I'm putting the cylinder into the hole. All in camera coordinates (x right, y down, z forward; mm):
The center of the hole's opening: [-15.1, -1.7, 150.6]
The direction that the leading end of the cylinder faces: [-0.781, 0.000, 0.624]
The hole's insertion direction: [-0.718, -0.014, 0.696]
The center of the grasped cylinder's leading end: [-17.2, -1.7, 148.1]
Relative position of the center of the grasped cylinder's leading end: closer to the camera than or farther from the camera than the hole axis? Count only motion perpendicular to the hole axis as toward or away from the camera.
closer
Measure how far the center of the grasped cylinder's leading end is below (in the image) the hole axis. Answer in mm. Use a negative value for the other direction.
0.0
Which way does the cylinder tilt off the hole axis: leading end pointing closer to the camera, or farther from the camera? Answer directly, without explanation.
closer
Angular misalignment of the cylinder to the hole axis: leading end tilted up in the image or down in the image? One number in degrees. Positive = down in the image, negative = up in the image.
+1
